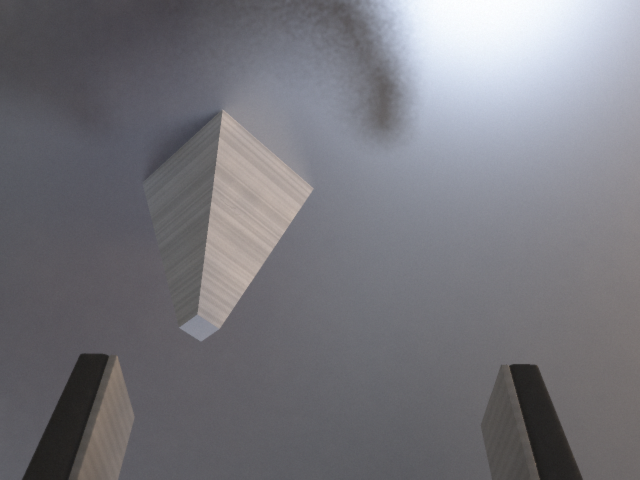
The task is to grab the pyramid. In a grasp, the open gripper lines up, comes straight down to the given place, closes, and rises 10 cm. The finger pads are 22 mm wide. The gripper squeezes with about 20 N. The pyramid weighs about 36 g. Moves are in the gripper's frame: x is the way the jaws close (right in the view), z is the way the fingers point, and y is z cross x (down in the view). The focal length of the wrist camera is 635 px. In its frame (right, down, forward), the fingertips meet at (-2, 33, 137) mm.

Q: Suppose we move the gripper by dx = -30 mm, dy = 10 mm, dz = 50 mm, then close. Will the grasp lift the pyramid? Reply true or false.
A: true

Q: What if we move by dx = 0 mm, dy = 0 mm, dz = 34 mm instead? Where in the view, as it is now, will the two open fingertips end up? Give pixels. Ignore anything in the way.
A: (158, 277) and (464, 285)
